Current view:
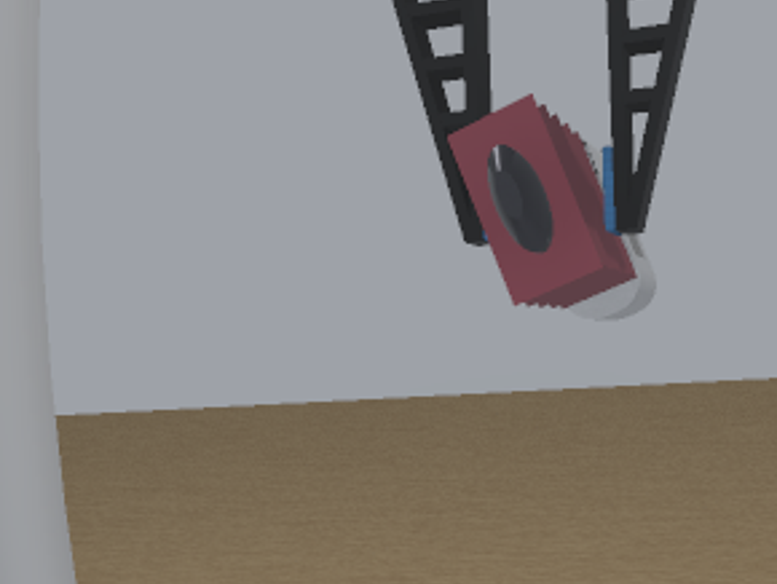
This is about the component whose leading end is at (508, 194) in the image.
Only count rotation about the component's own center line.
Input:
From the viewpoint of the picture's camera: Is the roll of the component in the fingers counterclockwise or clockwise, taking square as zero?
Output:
Counterclockwise

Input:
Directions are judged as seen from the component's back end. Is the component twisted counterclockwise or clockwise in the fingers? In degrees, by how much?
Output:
20 degrees clockwise

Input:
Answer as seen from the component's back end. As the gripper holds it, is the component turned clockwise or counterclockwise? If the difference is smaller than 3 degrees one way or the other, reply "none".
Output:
Clockwise
